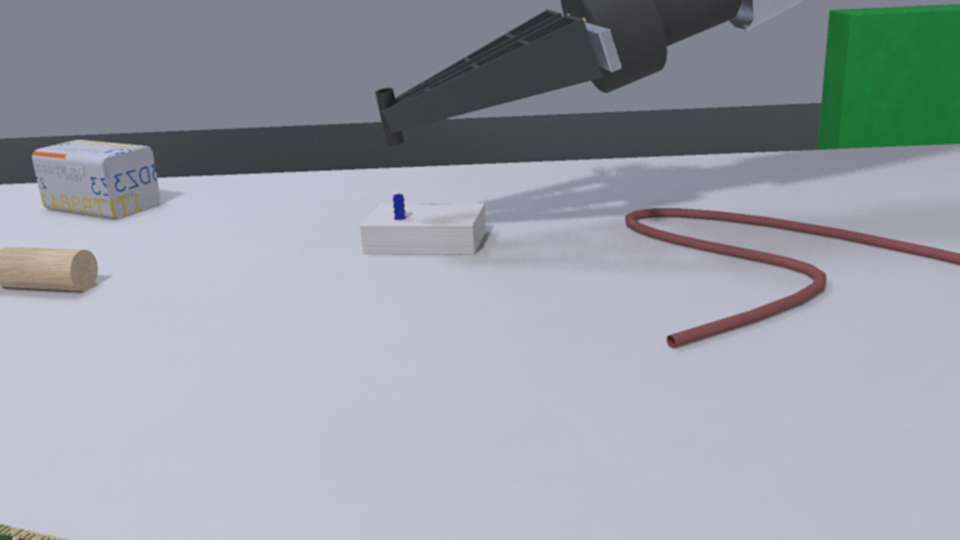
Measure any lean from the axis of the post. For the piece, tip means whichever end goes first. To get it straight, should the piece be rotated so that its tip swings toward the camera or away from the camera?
Toward the camera
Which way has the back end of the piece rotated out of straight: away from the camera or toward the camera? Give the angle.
Toward the camera, 9°
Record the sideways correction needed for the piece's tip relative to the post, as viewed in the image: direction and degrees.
Left, 7°
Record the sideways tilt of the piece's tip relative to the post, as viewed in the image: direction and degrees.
Right, 7°
